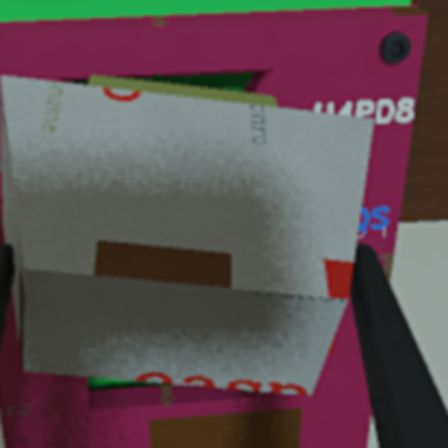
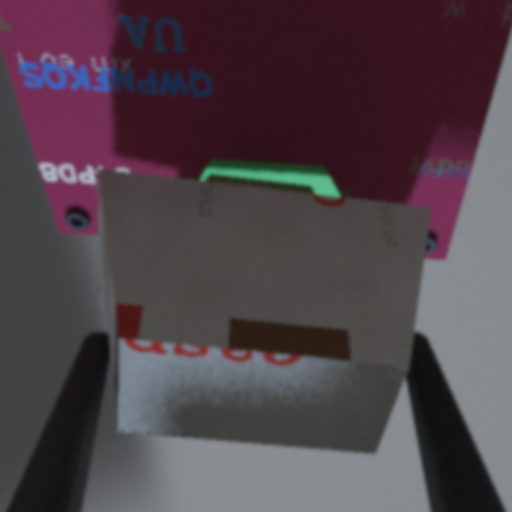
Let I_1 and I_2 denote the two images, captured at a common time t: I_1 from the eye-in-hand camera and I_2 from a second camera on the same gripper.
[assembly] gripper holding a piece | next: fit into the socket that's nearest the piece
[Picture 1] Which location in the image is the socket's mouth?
(168, 114)
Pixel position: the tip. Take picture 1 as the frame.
(179, 111)
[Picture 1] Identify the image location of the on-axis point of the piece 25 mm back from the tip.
(179, 199)
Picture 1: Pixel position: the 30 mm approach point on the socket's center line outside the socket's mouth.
(186, 187)
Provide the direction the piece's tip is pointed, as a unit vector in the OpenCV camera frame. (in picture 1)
[0.00, -0.69, 0.72]
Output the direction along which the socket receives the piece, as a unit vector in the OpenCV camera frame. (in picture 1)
[-0.11, -0.53, 0.84]
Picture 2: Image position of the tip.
(257, 203)
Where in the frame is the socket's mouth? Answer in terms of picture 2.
(267, 192)
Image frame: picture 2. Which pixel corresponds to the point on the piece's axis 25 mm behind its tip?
(257, 280)
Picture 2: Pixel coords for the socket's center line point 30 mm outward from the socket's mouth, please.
(250, 309)
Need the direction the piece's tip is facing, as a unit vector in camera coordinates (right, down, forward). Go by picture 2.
[0.00, -0.69, 0.72]
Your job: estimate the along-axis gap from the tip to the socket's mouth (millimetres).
2.1
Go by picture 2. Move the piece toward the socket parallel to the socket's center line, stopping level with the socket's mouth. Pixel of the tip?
(258, 196)
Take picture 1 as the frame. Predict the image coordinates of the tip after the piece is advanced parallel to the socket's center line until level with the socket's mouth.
(177, 107)
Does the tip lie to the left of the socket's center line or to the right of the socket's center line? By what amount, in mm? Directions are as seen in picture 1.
2.0 mm right
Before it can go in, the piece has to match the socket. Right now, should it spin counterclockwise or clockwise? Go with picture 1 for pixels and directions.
counterclockwise
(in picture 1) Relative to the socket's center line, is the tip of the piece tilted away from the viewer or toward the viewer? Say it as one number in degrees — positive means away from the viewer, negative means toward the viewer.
-10.0
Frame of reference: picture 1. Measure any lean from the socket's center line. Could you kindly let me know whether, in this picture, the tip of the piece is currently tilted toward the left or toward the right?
The tip is tilted toward the right.
